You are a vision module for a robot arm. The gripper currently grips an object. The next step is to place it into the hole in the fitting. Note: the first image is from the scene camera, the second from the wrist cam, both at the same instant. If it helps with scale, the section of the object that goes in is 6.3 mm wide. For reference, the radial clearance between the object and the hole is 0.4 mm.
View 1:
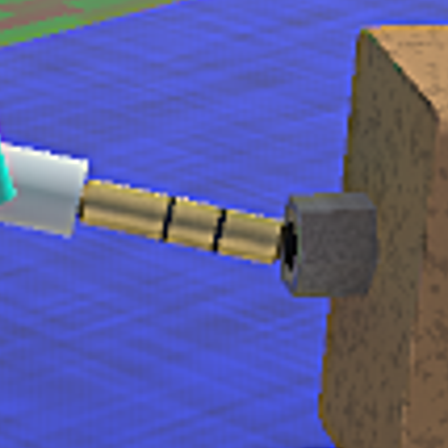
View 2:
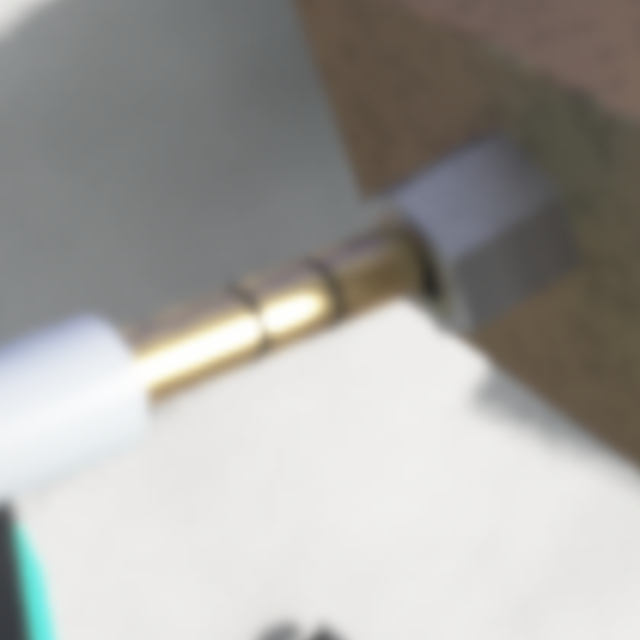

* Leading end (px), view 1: (283, 244)
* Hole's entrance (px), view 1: (290, 246)
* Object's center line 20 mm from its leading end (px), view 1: (147, 214)
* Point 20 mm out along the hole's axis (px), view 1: (154, 250)
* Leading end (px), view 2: (403, 258)
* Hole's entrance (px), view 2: (416, 265)
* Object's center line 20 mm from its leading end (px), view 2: (209, 338)
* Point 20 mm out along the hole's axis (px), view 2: (214, 386)
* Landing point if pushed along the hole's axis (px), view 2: (412, 253)
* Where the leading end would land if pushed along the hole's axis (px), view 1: (288, 244)

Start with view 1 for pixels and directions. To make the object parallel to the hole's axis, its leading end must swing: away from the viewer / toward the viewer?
Away

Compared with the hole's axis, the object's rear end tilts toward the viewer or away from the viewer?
Away

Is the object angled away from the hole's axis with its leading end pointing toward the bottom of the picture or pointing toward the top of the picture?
Down

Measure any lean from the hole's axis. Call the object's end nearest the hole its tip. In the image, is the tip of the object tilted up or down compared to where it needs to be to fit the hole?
down

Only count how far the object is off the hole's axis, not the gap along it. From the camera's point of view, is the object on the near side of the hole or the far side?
The far side.

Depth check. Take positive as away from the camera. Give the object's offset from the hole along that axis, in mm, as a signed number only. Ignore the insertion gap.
+1.2

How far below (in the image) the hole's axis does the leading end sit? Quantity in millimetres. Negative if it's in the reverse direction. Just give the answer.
-0.3

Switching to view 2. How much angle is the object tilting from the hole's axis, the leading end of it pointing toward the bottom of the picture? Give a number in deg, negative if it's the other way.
6.8

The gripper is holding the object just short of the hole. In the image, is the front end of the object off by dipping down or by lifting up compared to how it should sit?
down
